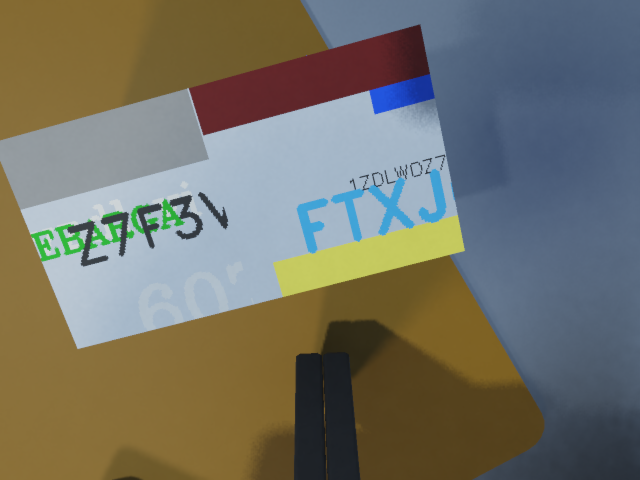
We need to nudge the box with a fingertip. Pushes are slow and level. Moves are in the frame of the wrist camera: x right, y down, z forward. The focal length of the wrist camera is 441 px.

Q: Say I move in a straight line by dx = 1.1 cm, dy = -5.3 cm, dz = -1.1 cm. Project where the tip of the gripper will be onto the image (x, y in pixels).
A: (368, 168)

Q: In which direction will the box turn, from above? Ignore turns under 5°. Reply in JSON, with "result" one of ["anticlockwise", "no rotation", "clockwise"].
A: {"result": "anticlockwise"}

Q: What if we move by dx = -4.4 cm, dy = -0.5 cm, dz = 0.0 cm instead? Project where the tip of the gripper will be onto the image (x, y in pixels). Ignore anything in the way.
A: (153, 358)
